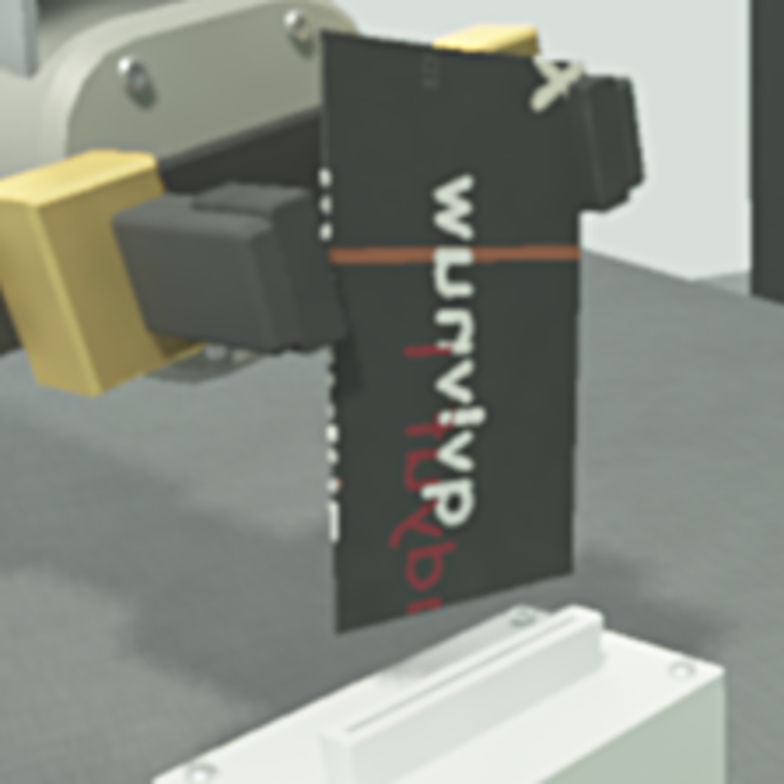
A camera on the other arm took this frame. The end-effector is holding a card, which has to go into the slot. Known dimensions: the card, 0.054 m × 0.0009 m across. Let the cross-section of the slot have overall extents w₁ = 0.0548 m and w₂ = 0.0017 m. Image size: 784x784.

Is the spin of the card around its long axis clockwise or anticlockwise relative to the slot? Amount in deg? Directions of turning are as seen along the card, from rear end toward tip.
0°
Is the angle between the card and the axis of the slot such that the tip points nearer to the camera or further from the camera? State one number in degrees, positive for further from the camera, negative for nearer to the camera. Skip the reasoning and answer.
-7
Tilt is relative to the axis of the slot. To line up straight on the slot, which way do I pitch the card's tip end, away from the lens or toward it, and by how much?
Away from the lens, 7°
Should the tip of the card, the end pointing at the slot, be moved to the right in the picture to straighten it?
Yes
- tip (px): x=463, y=602
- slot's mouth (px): x=470, y=670
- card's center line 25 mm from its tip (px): x=463, y=453
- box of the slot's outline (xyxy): [346, 616, 578, 731]
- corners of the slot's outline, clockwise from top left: x=346, y=728, x=571, y=616, x=578, y=618, x=353, y=731
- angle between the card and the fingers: 89°
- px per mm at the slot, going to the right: 5.9
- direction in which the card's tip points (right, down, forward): [-0.04, 0.95, 0.31]
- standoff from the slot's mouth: 12.6 mm
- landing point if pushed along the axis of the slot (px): x=469, y=670
